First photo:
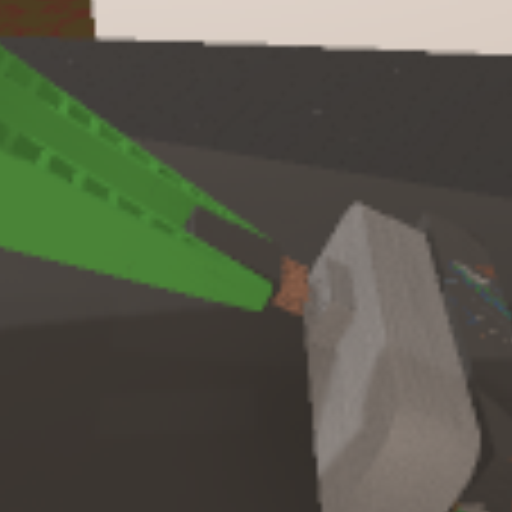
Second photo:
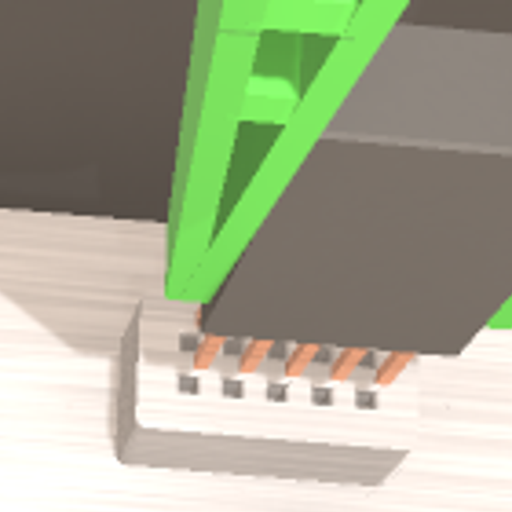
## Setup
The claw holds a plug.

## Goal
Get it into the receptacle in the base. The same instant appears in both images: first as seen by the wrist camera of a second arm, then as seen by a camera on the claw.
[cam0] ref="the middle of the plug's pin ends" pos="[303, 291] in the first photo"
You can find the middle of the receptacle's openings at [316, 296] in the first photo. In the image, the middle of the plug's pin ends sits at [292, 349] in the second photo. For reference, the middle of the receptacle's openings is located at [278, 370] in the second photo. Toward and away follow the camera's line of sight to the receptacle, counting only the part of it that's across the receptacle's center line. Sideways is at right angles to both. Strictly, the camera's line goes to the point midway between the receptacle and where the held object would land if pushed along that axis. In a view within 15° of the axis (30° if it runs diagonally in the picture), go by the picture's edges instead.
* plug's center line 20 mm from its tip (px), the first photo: [225, 254]
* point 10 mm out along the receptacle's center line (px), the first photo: [277, 278]
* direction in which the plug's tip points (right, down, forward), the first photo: [0.84, 0.42, 0.34]
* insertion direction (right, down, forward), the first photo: [0.84, 0.42, 0.34]
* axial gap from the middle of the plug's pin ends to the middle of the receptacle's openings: 3 mm
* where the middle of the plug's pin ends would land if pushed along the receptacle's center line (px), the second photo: [278, 370]
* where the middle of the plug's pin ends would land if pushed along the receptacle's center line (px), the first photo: [316, 296]
